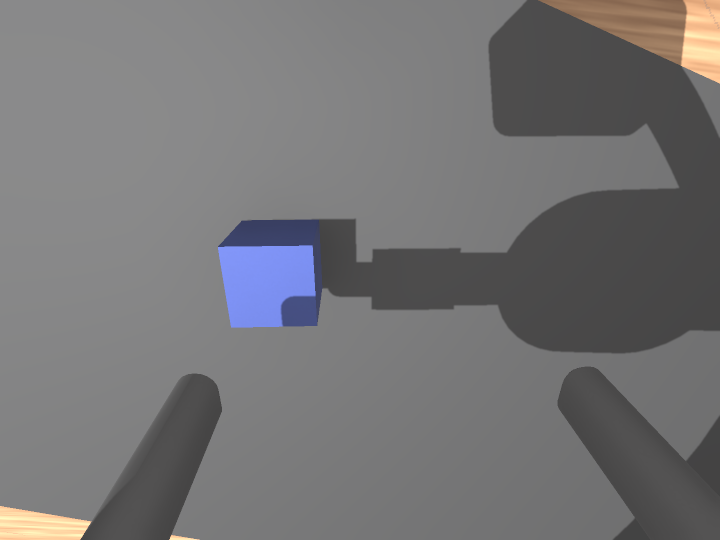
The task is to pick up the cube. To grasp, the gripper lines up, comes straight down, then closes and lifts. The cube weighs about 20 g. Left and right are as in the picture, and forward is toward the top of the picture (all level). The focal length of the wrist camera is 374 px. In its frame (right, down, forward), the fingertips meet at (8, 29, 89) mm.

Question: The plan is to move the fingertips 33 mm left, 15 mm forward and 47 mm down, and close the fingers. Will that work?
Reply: Yes

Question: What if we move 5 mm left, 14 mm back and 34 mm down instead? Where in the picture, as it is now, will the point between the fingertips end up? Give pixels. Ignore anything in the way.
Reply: (363, 354)

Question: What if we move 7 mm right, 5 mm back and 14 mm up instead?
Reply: (431, 455)

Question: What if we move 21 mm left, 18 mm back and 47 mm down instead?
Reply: (319, 341)

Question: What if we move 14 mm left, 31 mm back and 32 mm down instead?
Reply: (337, 396)

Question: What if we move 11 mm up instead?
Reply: (397, 428)

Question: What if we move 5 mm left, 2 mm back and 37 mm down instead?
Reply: (364, 317)
